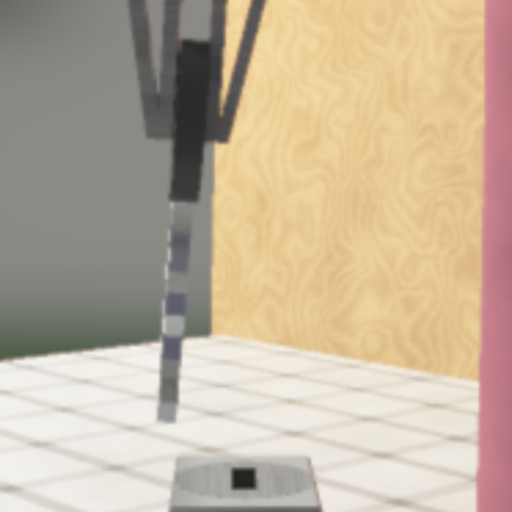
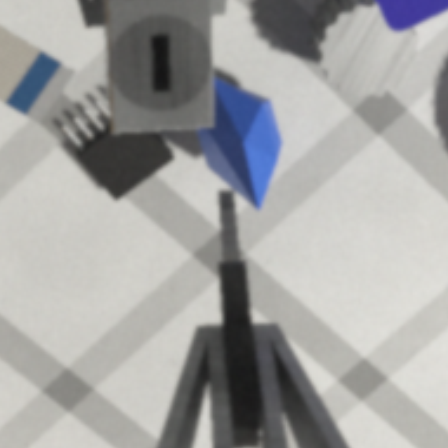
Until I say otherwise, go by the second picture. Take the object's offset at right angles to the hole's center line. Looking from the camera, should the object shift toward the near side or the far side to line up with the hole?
Near side
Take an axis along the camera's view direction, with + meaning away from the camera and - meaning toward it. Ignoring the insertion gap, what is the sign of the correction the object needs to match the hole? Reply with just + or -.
-
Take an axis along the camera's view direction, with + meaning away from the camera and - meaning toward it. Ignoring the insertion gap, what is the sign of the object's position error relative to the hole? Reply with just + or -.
+
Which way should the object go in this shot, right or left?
It should go left.
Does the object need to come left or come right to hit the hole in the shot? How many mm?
Left, 4 mm
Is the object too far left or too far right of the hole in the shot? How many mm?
Right, 4 mm
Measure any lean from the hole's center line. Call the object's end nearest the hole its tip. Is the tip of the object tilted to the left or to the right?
The tip is tilted to the right.
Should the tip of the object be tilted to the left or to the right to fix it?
The tip should be tilted to the left.
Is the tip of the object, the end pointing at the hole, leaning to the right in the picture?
Yes
